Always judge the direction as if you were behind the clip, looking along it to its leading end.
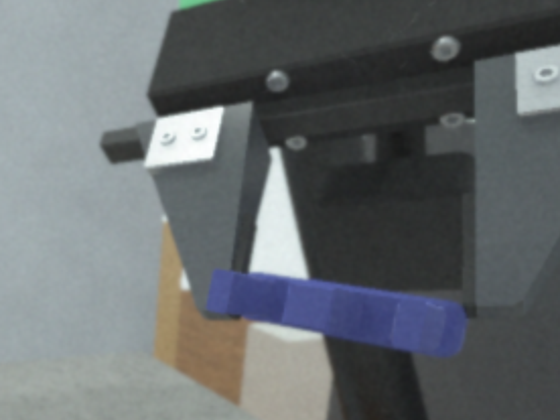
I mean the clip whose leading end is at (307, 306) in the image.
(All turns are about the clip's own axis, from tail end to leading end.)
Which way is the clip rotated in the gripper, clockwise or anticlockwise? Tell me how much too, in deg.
anticlockwise, 11.6°
